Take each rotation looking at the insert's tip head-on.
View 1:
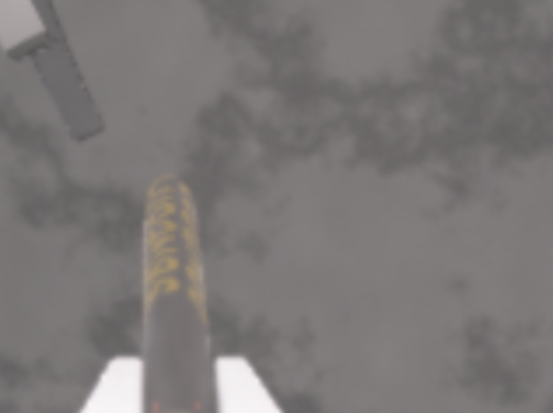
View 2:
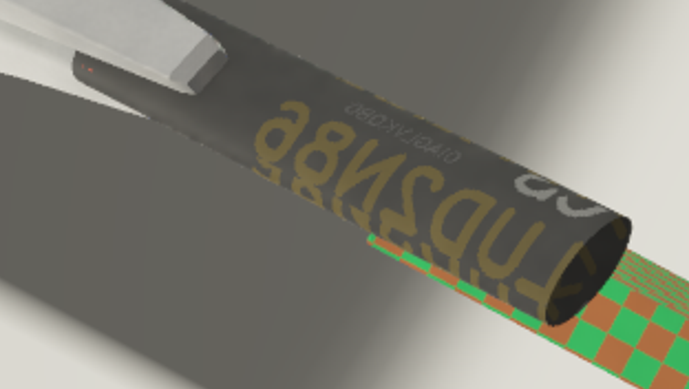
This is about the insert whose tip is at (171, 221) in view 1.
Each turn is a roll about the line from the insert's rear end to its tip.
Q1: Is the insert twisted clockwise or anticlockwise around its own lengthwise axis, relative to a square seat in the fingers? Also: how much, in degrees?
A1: Clockwise, 5.7 degrees
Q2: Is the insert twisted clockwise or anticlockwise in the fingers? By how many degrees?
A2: Clockwise, 5.7 degrees
